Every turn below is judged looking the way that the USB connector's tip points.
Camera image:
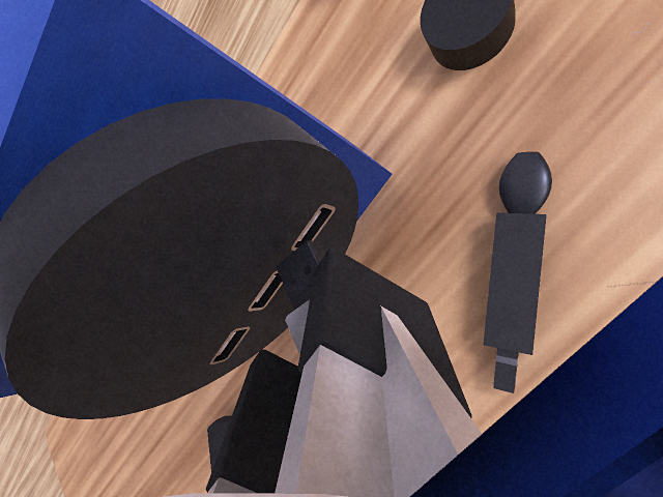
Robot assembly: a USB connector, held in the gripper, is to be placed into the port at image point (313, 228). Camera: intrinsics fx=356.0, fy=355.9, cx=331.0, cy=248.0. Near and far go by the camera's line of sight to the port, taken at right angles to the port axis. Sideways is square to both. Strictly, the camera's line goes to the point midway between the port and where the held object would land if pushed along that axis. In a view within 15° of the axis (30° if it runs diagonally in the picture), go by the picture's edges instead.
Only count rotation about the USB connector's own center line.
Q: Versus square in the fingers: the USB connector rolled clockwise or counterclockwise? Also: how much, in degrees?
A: Counterclockwise, 4°
